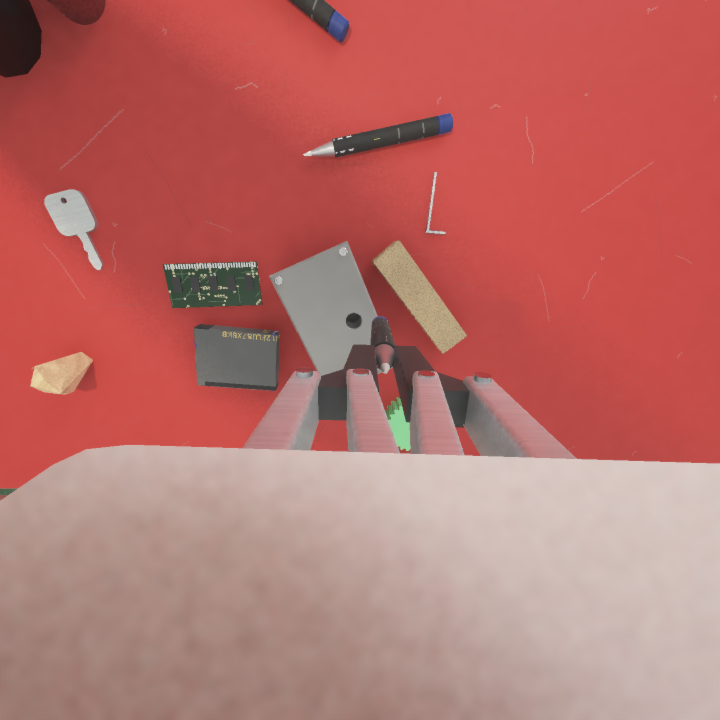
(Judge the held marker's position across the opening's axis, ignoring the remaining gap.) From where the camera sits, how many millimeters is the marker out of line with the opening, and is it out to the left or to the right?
15.7 mm, to the right
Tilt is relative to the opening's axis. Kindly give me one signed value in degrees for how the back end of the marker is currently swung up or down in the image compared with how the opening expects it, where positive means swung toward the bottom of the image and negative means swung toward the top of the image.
-4°
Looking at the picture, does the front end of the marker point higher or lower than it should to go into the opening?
lower
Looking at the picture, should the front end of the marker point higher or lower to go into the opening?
higher
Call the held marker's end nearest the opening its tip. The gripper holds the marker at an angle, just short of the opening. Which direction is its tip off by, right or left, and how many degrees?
Right, 7 degrees
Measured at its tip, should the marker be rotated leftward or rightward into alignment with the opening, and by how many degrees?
Leftward, 7°
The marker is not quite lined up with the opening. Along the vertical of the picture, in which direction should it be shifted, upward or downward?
Downward
